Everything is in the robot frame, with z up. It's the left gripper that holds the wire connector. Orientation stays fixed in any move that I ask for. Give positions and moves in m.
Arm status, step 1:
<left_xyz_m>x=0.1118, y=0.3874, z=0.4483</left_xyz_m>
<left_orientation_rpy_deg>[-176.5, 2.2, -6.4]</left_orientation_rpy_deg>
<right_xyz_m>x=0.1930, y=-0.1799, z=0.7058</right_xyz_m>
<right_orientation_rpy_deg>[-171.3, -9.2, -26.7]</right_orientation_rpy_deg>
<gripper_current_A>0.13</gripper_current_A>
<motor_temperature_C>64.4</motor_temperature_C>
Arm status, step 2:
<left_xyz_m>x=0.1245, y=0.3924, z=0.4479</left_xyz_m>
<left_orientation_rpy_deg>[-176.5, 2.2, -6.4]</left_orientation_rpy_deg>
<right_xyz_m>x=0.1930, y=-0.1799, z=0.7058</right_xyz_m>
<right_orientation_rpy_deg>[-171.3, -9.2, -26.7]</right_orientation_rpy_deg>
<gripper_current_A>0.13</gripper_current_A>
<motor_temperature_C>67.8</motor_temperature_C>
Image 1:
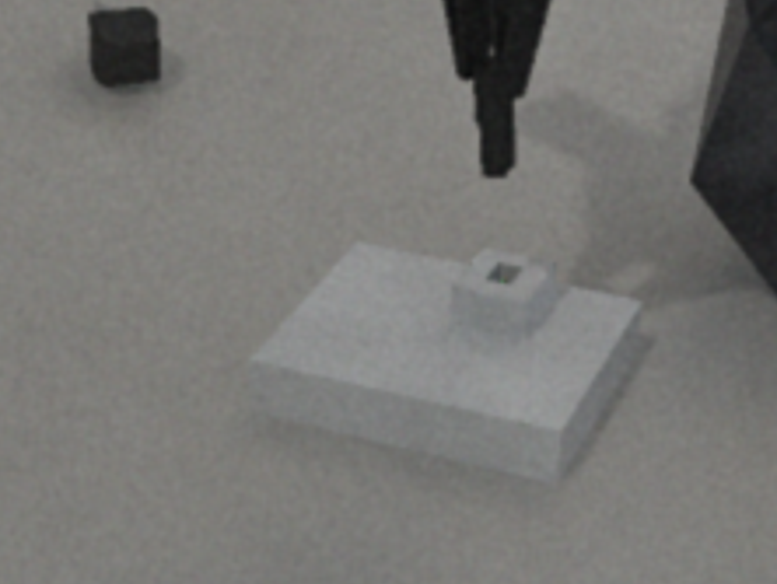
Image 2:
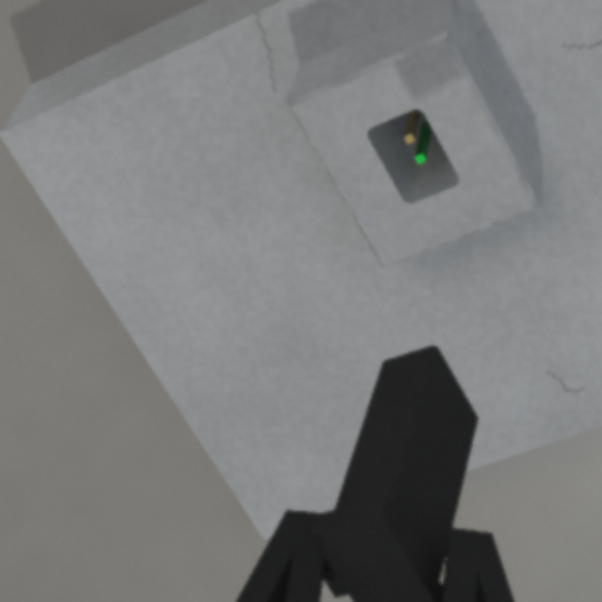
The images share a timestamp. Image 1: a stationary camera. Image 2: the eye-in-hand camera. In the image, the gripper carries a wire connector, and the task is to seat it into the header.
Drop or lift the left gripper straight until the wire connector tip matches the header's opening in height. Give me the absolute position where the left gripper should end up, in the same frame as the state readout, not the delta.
x=0.1245, y=0.3924, z=0.4238

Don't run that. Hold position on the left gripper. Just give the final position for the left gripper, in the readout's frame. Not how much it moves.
x=0.1245, y=0.3924, z=0.4479
